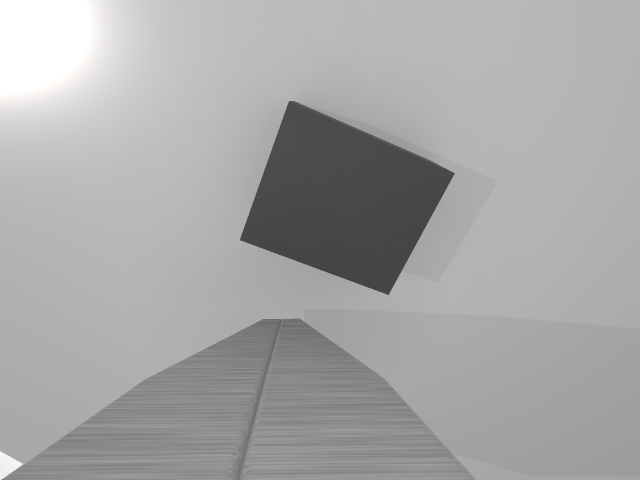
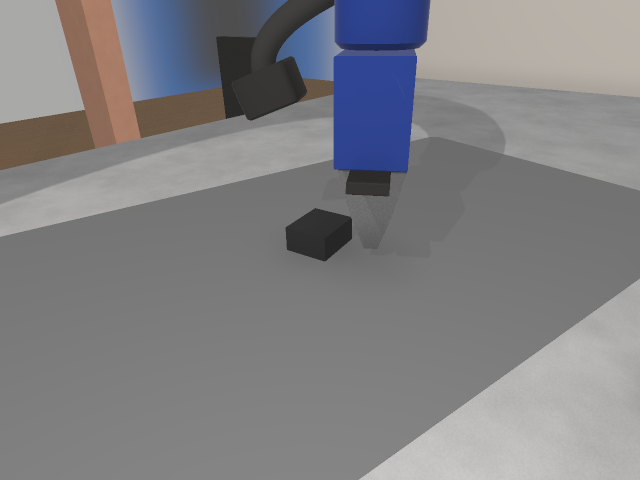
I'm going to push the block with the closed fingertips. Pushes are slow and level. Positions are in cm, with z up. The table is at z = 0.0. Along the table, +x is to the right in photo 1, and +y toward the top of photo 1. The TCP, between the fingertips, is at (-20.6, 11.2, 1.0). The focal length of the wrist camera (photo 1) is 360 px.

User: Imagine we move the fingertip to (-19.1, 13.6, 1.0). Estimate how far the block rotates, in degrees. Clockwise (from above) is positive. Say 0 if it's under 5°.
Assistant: -22

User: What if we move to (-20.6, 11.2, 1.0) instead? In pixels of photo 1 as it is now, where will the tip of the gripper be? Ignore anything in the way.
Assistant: (282, 329)

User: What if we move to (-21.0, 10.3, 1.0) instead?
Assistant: (267, 358)
